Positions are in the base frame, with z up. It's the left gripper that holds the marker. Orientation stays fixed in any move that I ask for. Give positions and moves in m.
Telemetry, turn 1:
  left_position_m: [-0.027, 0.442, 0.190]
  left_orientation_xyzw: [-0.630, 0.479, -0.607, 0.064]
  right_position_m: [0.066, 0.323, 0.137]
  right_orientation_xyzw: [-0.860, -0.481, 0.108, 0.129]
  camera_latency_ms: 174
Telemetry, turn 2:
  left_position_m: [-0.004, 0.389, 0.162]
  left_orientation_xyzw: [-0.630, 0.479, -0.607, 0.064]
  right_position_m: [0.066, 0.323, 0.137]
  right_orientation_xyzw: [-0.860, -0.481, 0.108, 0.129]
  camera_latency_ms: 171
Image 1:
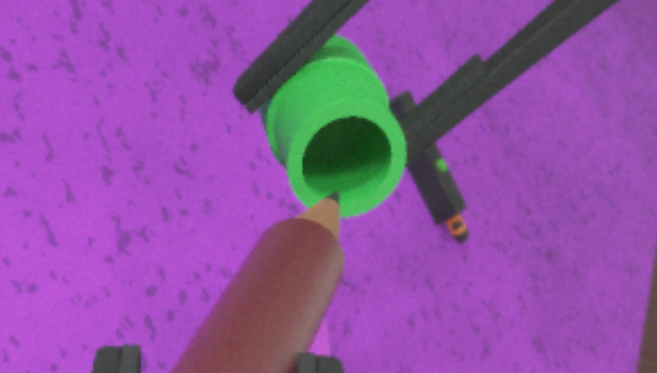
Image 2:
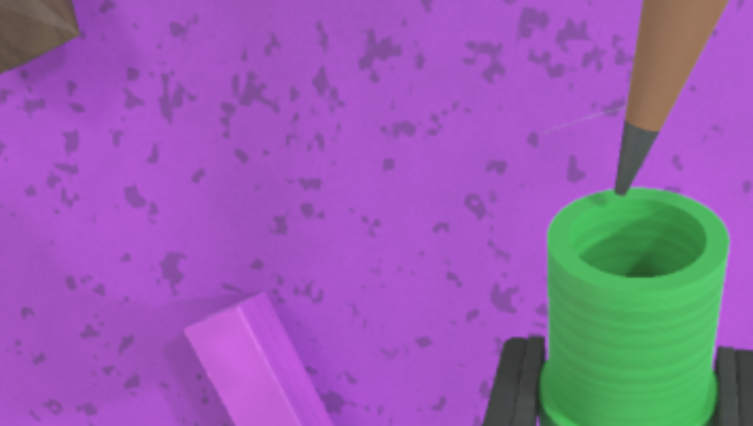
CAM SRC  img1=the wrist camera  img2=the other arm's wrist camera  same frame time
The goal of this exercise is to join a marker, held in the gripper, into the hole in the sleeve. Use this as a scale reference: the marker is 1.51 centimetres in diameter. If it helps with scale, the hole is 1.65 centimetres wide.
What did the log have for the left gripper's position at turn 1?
[-0.027, 0.442, 0.190]

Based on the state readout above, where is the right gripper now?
[0.066, 0.323, 0.137]

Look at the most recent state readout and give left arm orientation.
[-0.630, 0.479, -0.607, 0.064]
